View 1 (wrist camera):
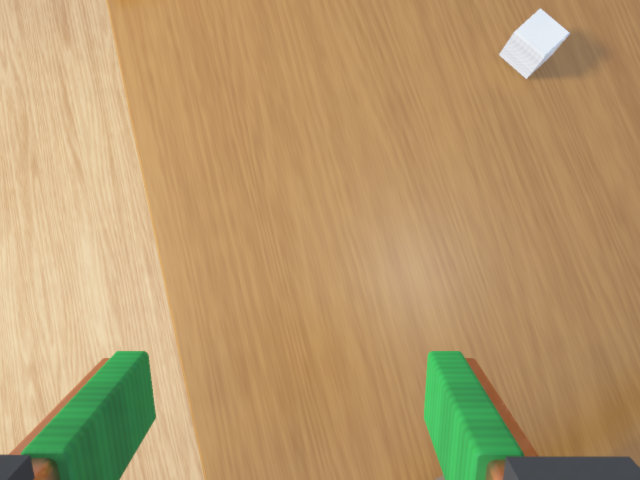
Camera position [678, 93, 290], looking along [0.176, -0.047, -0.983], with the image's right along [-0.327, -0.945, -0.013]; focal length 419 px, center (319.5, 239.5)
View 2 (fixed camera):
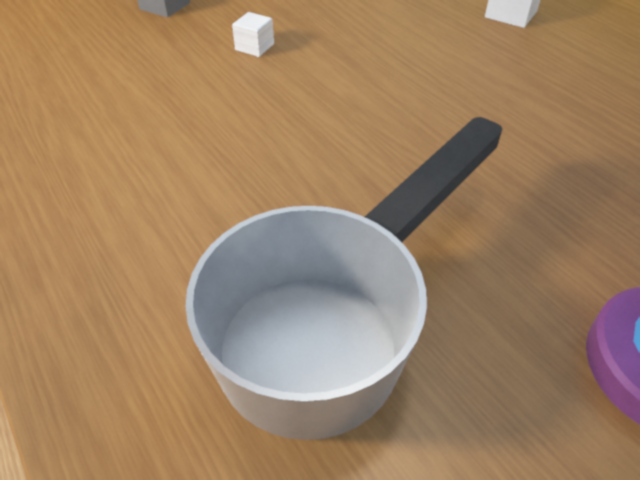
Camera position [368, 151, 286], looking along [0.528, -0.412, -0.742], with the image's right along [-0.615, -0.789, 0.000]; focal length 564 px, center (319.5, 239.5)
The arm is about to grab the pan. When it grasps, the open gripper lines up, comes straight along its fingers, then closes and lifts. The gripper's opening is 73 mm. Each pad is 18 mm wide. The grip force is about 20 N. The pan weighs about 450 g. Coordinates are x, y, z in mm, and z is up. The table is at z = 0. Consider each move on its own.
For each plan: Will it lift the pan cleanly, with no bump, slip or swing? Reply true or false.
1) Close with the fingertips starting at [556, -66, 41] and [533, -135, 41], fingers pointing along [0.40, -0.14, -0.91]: false
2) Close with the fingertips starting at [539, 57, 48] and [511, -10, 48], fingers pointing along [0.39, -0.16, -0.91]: false
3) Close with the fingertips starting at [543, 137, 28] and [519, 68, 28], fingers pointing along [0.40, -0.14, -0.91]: true
